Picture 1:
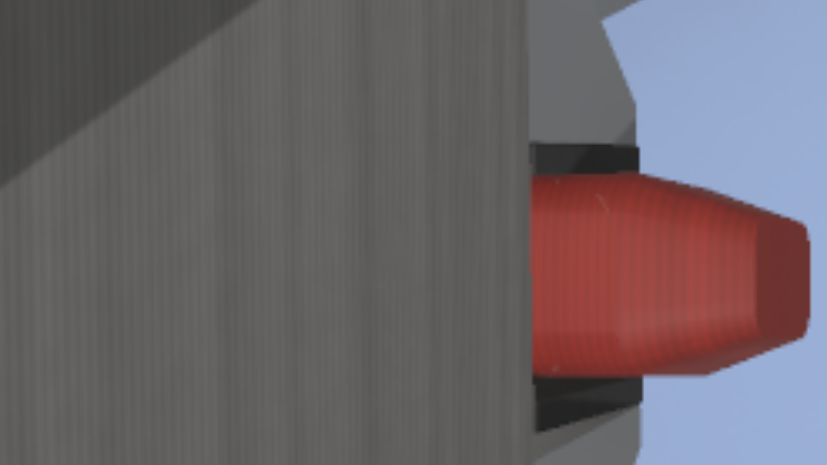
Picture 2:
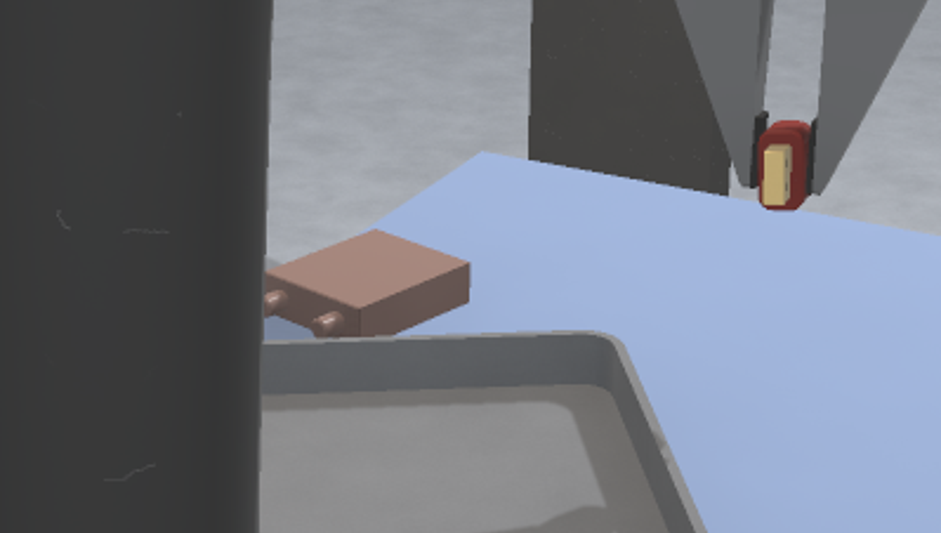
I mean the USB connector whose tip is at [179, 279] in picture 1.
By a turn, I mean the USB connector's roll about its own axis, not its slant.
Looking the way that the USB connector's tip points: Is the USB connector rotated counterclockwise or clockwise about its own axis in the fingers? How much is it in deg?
Clockwise, 4.4°

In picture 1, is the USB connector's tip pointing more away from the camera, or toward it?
Away

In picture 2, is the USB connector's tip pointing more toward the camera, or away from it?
Toward
